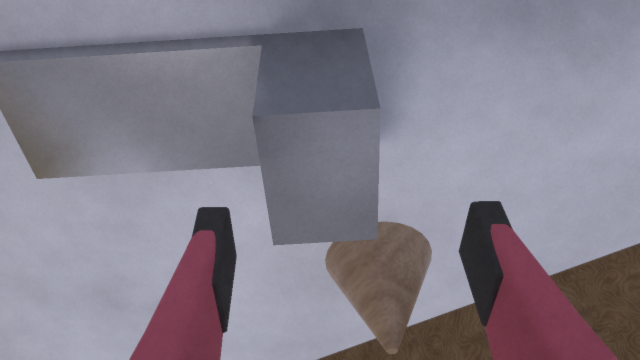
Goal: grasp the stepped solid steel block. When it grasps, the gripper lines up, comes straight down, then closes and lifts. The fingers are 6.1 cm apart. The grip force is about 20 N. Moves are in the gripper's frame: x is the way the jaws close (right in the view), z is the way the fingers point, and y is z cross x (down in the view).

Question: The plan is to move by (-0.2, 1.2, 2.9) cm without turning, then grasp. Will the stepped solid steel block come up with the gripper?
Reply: No

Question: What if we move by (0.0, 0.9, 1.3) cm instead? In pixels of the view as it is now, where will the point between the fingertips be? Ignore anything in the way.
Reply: (344, 218)

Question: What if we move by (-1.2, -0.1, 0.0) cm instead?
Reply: (302, 229)
